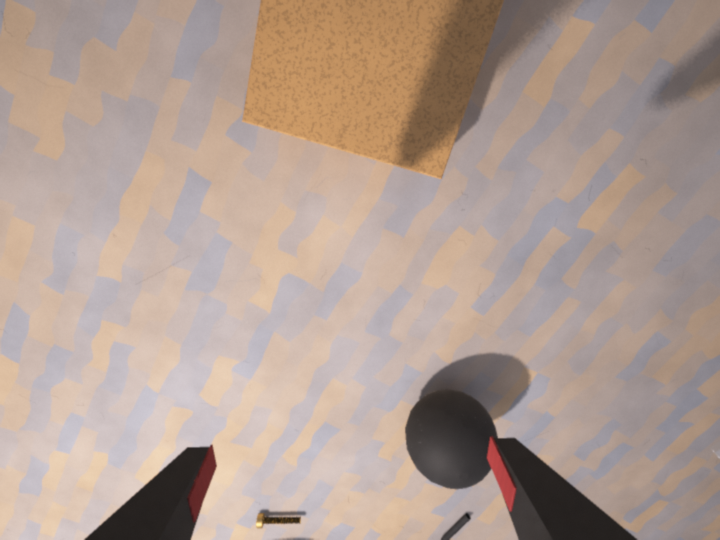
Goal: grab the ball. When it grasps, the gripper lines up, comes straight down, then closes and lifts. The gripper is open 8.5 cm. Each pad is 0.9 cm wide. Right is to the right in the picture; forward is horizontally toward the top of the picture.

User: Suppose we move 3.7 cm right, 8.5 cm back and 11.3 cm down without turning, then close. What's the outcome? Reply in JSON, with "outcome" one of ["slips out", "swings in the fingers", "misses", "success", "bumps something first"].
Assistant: {"outcome": "bumps something first"}

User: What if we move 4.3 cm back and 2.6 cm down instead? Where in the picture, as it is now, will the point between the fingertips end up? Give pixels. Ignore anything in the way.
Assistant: (353, 477)

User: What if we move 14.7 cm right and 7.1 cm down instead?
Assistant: (644, 328)

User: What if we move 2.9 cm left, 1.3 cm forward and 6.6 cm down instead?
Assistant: (287, 315)
